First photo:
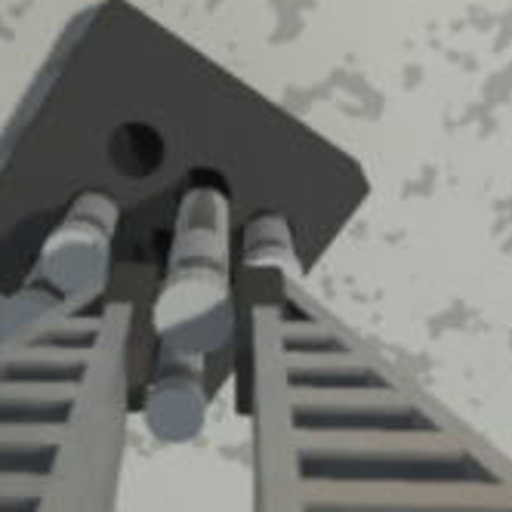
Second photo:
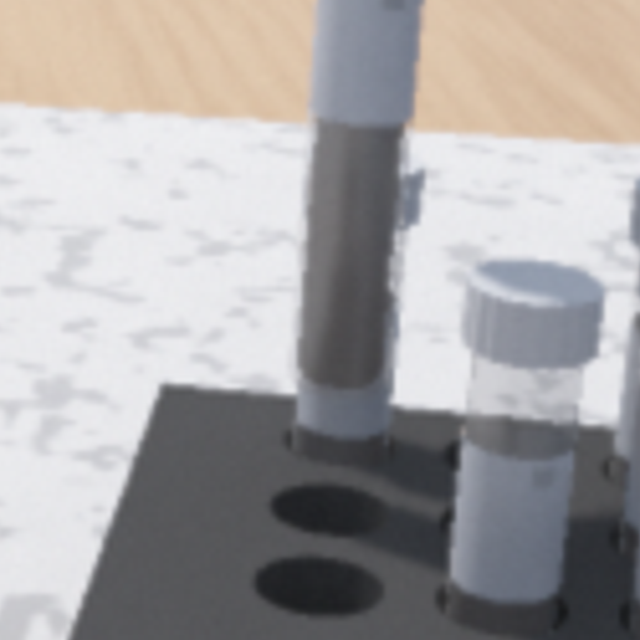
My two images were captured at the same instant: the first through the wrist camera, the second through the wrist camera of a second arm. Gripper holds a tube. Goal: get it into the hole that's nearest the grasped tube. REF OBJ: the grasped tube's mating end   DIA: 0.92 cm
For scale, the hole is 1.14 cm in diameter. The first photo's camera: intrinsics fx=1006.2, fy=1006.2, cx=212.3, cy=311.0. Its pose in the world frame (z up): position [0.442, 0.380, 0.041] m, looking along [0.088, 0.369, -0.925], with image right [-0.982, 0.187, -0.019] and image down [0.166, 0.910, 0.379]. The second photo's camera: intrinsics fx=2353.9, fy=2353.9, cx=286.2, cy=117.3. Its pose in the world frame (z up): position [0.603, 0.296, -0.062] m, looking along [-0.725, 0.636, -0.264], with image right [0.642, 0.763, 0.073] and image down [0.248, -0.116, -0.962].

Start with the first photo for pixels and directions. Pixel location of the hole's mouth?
(202, 193)
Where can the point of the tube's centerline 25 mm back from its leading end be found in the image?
(200, 254)
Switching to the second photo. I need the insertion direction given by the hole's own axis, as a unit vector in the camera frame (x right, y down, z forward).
[-0.07, 0.96, 0.26]
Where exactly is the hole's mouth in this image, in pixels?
(330, 509)
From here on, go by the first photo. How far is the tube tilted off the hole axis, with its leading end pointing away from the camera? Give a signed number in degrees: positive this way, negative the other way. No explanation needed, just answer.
0
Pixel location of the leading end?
(203, 211)
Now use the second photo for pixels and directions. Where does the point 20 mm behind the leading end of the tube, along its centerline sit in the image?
(355, 171)
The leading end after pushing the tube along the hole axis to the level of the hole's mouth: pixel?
(327, 507)
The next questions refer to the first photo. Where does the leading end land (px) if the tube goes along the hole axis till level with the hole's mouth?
(205, 193)
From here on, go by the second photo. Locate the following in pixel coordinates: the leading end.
(337, 382)
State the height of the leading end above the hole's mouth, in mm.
12.3
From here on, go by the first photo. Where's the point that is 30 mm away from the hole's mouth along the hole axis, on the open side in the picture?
(197, 240)
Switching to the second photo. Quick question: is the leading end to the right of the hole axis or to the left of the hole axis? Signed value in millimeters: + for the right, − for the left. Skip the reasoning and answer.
-0.3
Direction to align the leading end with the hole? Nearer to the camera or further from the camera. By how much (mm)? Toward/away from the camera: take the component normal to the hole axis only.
0.5 mm nearer
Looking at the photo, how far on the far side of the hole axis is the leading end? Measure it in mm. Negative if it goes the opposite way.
0.5
